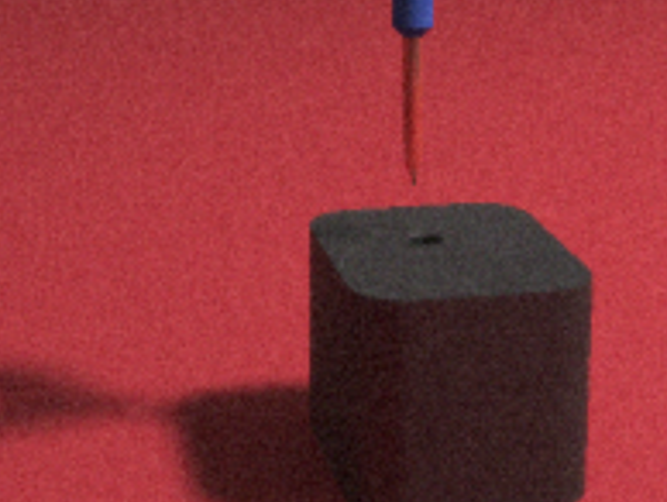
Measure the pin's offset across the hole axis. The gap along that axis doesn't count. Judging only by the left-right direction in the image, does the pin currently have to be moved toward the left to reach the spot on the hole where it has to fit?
No
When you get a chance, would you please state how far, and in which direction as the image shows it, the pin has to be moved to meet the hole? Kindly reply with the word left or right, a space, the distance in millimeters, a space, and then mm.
right 2.2 mm
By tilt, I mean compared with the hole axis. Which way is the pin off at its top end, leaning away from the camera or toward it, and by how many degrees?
Away from the camera, 9°
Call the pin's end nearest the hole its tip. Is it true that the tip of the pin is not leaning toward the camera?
No
